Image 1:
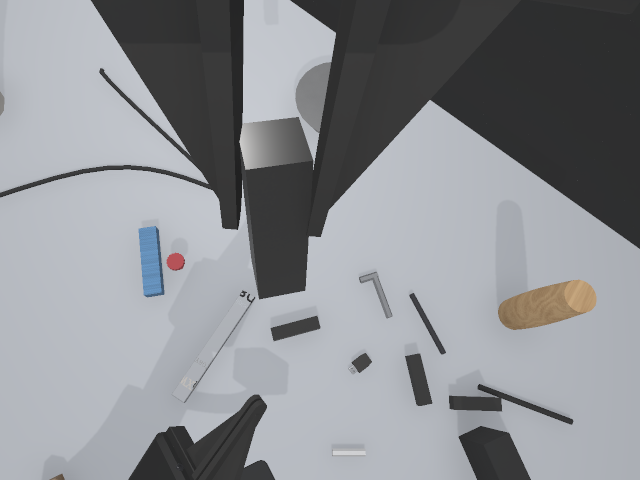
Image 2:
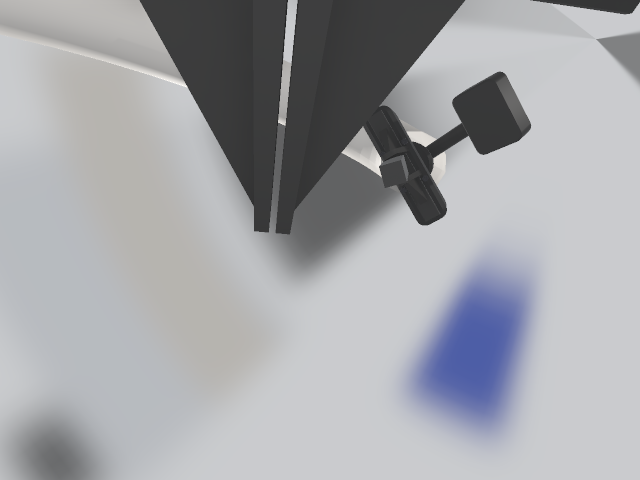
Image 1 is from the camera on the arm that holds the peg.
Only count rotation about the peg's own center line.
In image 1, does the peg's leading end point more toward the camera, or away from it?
away
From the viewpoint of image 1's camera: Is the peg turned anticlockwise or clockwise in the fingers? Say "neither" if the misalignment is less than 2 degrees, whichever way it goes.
anticlockwise
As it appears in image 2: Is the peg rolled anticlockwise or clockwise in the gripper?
clockwise
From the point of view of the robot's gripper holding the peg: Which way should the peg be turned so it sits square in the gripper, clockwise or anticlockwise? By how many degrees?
clockwise, 15 degrees
